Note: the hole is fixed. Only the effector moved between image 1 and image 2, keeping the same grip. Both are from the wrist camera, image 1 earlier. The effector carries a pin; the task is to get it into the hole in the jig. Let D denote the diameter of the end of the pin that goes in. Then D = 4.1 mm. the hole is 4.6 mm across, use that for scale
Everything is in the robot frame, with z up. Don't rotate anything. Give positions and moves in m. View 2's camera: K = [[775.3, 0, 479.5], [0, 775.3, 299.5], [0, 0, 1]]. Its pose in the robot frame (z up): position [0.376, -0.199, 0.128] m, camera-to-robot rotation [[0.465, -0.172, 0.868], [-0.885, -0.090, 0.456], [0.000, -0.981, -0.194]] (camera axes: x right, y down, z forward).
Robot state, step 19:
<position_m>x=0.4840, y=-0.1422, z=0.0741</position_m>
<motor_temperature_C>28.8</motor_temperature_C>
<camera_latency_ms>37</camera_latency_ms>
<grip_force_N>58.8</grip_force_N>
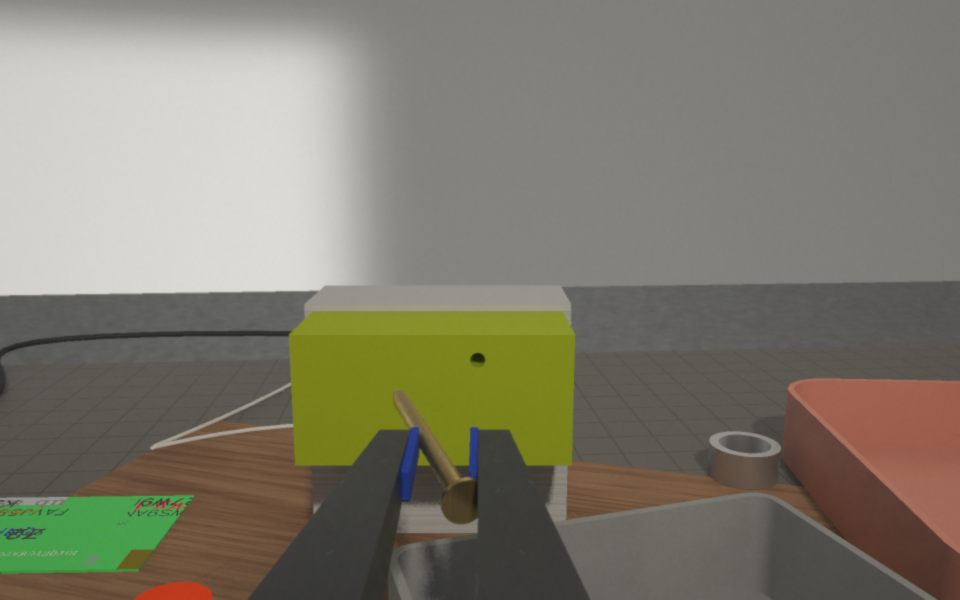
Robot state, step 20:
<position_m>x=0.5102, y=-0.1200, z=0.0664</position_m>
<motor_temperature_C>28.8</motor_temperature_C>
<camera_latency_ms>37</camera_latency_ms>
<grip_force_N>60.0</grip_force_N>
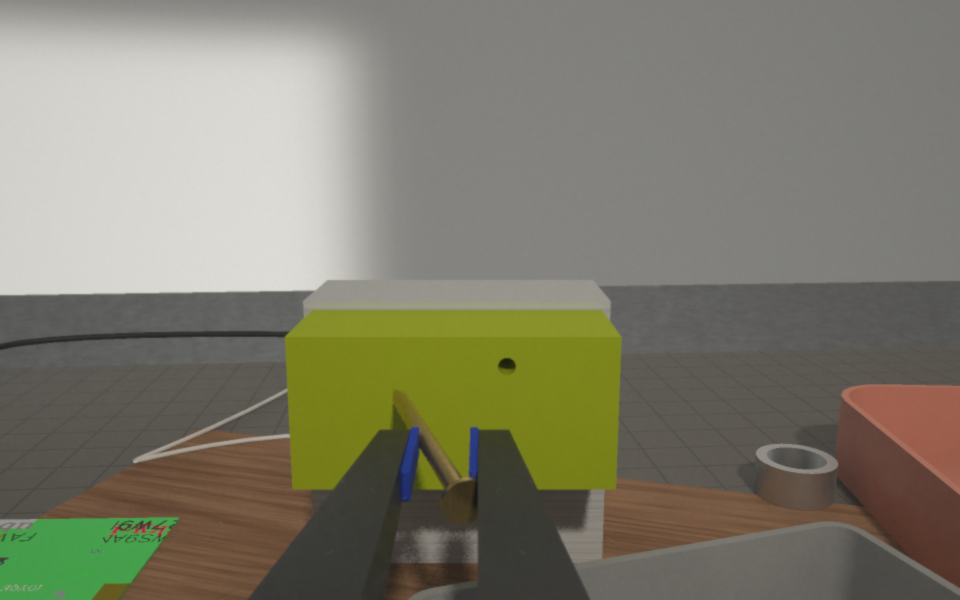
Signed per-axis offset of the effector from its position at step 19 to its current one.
x=0.0262, y=0.0222, z=-0.0077

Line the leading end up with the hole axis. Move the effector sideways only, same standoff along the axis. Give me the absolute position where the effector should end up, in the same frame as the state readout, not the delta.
x=0.5231, y=-0.1446, z=0.0704

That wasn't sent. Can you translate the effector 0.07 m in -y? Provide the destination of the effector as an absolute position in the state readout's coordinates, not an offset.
x=0.5102, y=-0.1900, z=0.0664

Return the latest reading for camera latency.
37 ms
